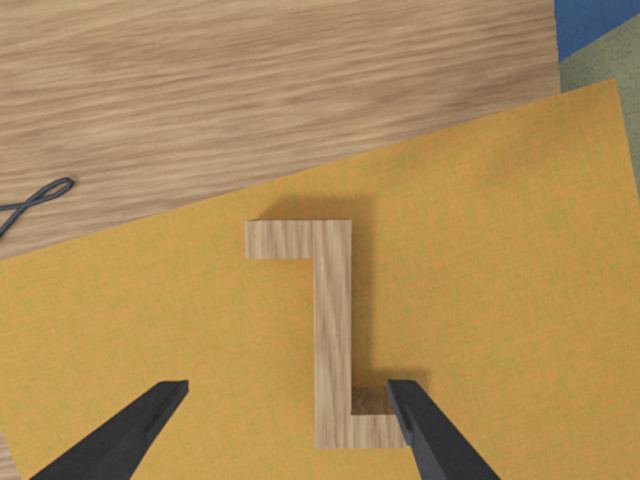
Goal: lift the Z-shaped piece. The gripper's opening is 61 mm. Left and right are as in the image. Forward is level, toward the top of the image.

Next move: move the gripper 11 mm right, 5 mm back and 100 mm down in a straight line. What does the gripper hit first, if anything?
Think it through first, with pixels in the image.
Path of the gripper's tip: [288, 384] to [321, 303]
Height above the table: 140 mm to 40 mm
Nothing is in the way.
Answer: Nothing
